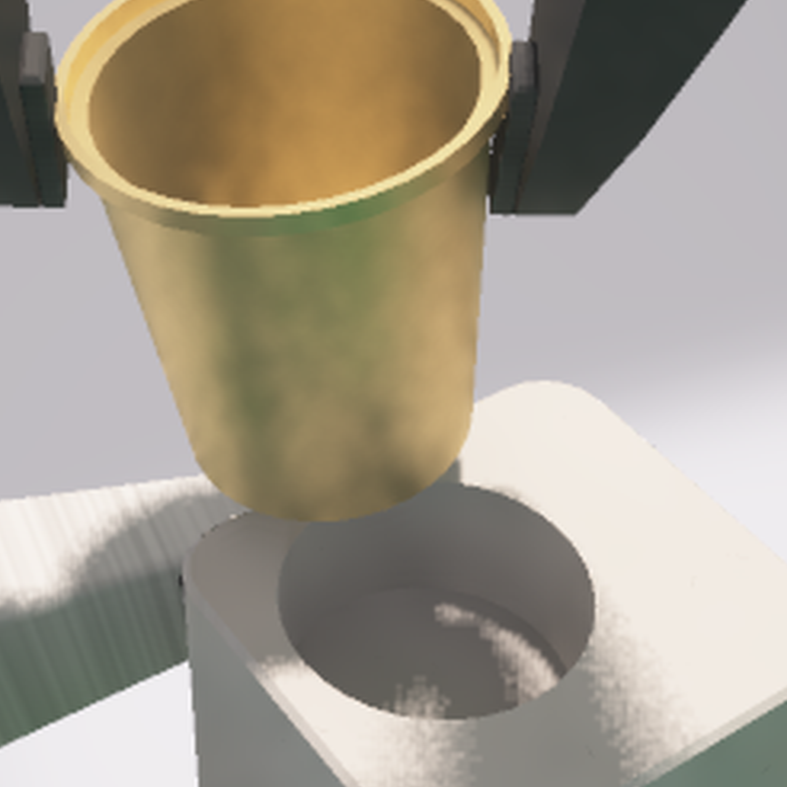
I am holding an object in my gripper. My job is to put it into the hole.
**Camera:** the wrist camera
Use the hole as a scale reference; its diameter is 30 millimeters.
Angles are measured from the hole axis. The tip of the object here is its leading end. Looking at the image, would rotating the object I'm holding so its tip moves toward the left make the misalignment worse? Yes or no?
No
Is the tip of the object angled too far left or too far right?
Too far right
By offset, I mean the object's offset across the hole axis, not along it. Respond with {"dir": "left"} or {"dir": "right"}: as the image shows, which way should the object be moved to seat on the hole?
{"dir": "right"}
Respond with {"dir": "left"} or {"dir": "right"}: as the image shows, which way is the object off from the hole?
{"dir": "left"}
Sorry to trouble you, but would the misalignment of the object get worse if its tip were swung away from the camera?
Yes
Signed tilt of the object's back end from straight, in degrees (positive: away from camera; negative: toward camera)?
-3°
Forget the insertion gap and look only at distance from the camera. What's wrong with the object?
Too far from the camera.
